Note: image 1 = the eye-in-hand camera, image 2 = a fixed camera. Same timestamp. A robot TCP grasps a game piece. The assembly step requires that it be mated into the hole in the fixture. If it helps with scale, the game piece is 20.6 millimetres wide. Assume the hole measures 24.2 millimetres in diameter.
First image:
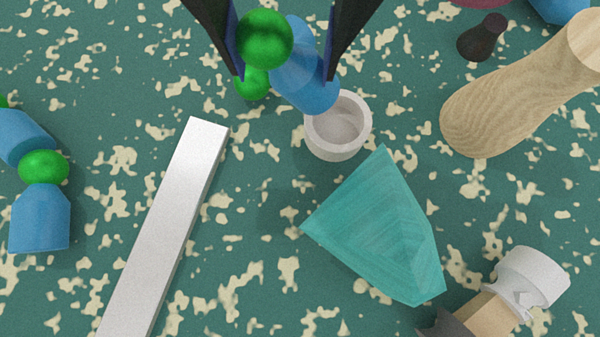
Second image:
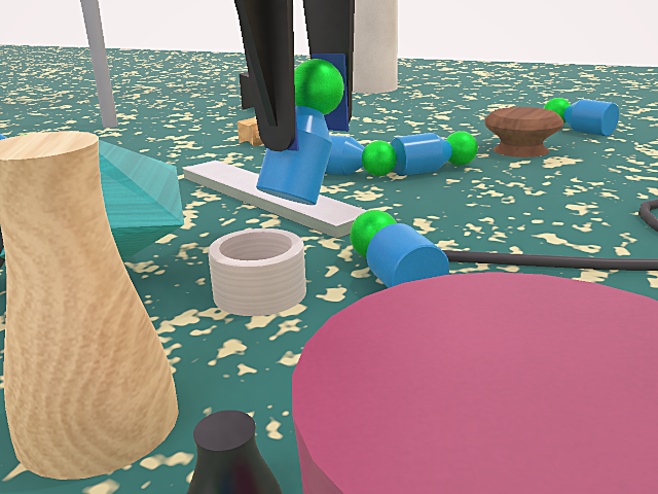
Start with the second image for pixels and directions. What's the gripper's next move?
Tilt the game piece's rear end 20° to the left and 23° toward the viewer, pivoting on its lower end. Move the game piece 1.10 cm to the left and 0.47 cm toward the viewer. Then slide it straight in.
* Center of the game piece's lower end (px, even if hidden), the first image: [317, 93]
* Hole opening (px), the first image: [338, 119]
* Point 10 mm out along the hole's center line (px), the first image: [341, 110]
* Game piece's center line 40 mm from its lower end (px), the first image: [260, 35]
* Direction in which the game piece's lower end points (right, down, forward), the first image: [0.50, 0.24, 0.83]
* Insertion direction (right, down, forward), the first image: [0.00, 0.22, 0.98]
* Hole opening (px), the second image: [256, 245]
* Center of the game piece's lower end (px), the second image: [285, 197]
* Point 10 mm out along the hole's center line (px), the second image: [253, 217]
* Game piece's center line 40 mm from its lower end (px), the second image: [318, 80]
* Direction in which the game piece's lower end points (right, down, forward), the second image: [-0.27, 0.96, -0.03]
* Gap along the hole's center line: 1.45 cm
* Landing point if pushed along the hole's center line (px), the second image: [288, 237]
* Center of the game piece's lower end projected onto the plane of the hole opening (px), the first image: [315, 107]
